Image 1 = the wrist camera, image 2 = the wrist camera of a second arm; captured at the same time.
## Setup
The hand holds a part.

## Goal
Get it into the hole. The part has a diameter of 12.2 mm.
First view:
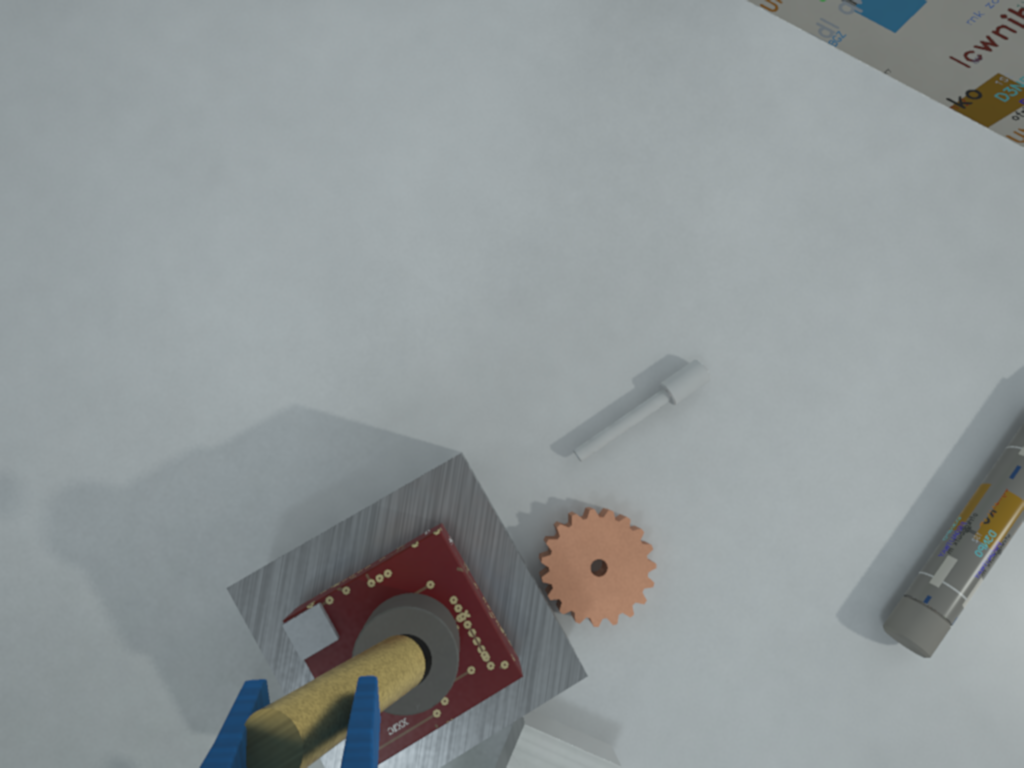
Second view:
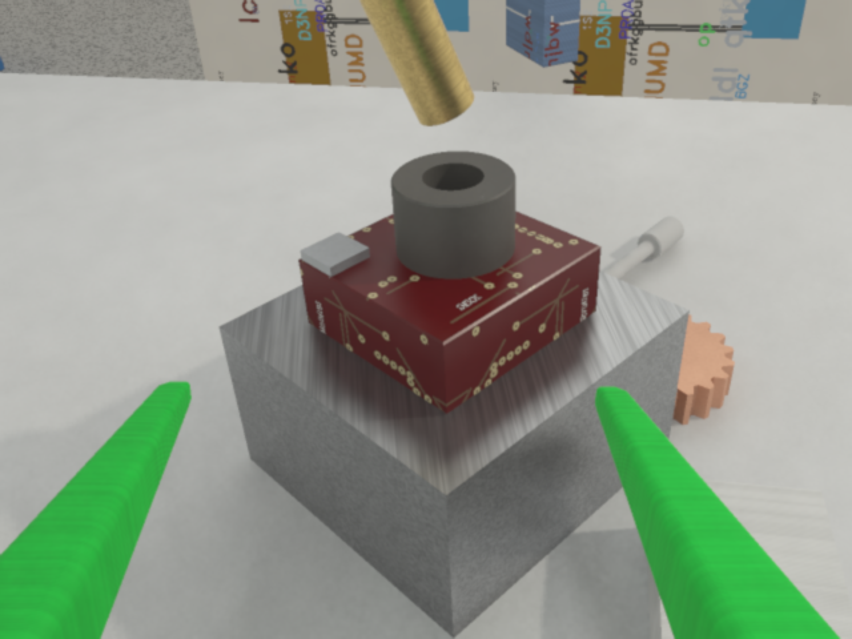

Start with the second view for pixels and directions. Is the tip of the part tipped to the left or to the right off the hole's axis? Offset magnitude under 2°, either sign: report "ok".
right
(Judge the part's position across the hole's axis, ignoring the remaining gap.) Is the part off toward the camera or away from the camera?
away from the camera
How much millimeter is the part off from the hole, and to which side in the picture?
1 mm to the left
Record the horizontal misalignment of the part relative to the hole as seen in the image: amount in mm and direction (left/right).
1 mm left
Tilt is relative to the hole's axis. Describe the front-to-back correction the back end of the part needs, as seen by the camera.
Leaning away from the camera
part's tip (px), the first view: (400, 662)
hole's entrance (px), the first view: (405, 661)
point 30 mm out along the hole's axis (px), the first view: (392, 704)
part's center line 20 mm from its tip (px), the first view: (353, 693)
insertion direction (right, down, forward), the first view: [-0.06, 0.08, 1.00]
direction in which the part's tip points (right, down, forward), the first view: [0.32, 0.05, 0.95]
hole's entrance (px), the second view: (453, 176)
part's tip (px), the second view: (445, 107)
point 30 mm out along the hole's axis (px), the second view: (447, 28)
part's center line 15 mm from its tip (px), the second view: (415, 41)
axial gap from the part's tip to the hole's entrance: 14 mm
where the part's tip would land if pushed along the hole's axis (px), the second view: (448, 169)
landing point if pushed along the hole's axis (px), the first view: (405, 646)
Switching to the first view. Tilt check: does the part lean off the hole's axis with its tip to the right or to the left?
right
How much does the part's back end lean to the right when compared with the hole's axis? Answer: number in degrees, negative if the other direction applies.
-20
